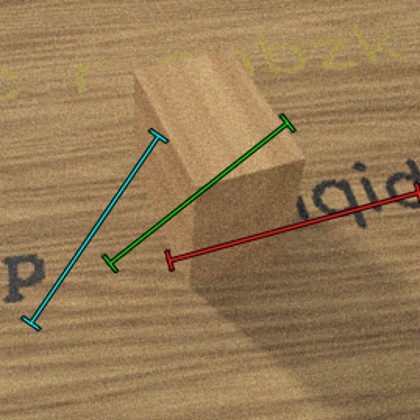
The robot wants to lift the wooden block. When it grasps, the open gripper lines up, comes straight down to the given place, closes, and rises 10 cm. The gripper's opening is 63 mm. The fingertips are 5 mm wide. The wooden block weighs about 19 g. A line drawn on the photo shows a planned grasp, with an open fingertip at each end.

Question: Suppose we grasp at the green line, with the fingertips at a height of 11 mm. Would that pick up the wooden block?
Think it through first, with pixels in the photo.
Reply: Open fingertips: (110, 263) and (287, 123)
Way in: clear.
The fingers overlap it by 23 mm from their tips.
Width at the pads: 29 mm
Once gripped, the pads press on it about 25° from head-on.
Weight: about 19 g
Center of mass: (210, 165), 1 mm horizontally from the middle of where it's gripped
The pads can hold that.
Answer: Yes
